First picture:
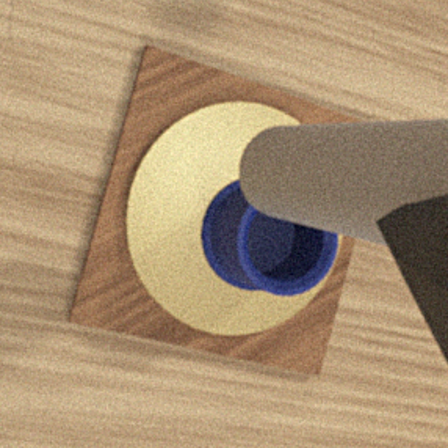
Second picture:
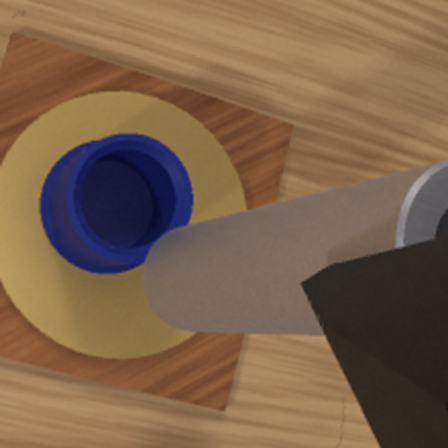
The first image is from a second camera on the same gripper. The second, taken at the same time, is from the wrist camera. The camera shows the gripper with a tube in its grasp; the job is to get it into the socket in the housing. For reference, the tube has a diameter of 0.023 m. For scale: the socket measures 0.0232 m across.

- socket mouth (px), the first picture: (289, 240)
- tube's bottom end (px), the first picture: (282, 171)
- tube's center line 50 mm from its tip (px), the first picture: (376, 181)
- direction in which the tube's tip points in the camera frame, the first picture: [-0.32, -0.06, 0.95]
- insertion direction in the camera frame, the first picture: [-0.36, -0.04, 0.93]
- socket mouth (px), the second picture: (130, 197)
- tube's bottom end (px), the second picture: (192, 278)
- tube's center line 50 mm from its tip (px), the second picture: (300, 266)
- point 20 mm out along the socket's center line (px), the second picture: (155, 188)
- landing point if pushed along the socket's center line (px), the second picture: (170, 279)
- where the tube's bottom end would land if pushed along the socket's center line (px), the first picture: (258, 170)
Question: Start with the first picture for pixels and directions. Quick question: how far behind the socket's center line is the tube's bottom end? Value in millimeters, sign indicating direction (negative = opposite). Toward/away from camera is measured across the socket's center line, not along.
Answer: -11.8
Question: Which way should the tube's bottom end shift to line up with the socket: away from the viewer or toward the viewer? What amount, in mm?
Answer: away, 11.8 mm
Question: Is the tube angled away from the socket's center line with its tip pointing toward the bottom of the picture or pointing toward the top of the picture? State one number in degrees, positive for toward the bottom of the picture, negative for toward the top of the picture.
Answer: -2
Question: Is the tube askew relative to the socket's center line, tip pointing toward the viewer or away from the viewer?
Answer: away
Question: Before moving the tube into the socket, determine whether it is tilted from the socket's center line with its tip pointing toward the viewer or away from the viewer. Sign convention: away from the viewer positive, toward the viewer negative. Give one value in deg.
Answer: 2
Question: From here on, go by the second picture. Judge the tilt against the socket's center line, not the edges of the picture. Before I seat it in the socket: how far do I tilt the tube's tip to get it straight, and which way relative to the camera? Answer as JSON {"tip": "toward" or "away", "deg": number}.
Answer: {"tip": "away", "deg": 3}
